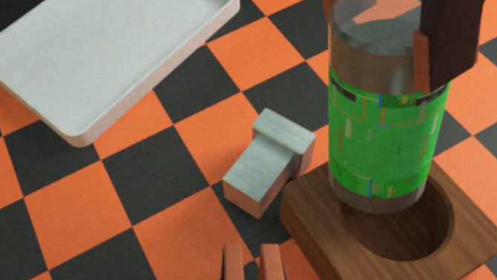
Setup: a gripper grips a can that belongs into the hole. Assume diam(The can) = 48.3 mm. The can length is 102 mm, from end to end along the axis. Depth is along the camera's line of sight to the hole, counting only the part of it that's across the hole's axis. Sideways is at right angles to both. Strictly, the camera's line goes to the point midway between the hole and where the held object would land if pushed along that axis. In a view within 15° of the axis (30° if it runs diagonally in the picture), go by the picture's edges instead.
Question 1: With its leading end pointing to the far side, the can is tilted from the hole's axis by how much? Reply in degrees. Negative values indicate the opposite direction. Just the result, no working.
-5

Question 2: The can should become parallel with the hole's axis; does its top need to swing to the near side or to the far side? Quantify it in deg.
5° to the near side

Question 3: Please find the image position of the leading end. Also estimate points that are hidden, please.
(375, 177)

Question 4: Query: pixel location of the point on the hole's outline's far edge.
(416, 170)

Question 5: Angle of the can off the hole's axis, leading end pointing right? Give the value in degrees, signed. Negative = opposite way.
11

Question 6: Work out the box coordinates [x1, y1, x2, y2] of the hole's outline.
[342, 164, 450, 259]

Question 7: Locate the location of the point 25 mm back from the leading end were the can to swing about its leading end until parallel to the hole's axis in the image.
(386, 153)

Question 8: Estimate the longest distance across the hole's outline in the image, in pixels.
112

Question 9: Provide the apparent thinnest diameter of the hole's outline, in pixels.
91

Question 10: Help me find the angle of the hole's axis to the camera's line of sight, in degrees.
28

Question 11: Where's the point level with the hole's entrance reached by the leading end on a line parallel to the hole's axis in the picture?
(372, 182)

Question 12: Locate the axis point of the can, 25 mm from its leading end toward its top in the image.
(379, 146)

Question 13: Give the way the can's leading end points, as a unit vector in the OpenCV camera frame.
[0.18, 0.66, 0.73]

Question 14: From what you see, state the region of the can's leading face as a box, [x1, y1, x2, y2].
[332, 145, 420, 212]

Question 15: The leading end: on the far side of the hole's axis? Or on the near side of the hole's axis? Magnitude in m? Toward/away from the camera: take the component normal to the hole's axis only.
0.008 m to the far side

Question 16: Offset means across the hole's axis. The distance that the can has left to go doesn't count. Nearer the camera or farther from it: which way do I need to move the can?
Nearer the camera.

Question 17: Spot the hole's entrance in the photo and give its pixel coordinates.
(395, 209)
